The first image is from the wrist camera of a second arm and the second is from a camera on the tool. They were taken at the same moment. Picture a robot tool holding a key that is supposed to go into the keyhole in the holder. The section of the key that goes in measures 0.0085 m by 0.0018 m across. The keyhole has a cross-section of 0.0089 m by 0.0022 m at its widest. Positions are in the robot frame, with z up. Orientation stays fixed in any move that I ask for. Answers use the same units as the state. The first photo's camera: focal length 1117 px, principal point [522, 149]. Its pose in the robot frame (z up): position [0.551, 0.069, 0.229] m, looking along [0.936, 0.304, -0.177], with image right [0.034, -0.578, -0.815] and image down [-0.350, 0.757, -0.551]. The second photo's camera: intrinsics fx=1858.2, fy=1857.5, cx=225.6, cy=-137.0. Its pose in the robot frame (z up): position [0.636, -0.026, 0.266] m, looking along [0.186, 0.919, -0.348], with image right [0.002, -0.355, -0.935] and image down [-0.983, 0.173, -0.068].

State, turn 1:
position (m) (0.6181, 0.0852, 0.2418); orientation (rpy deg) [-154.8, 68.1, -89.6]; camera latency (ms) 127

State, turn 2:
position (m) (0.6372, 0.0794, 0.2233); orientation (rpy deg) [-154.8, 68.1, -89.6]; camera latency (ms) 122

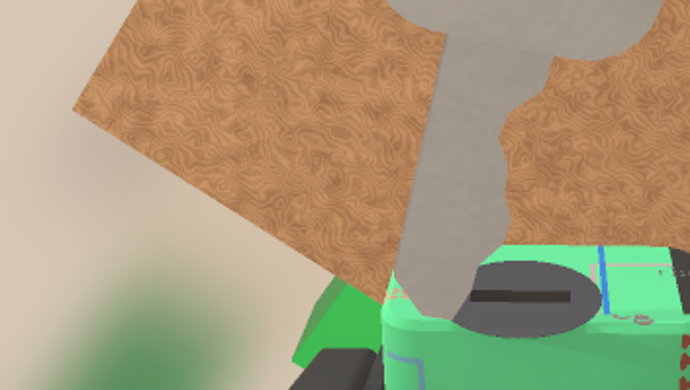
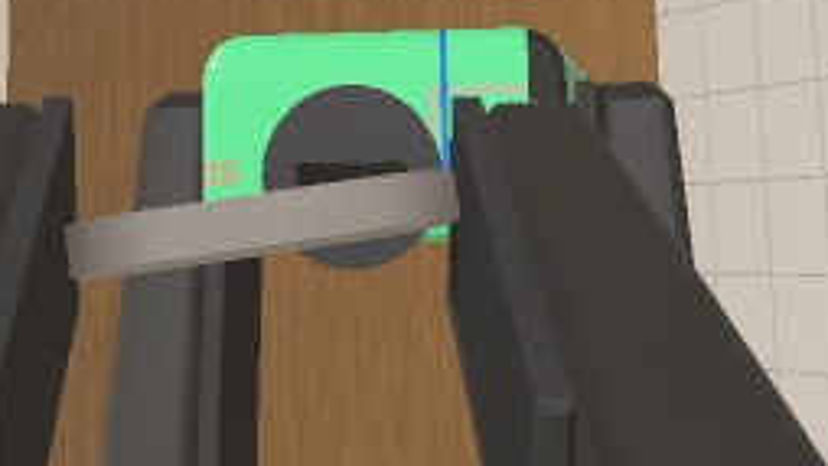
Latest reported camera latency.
122 ms
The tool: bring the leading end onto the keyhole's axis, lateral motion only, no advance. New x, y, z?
(0.6424, 0.0754, 0.2177)
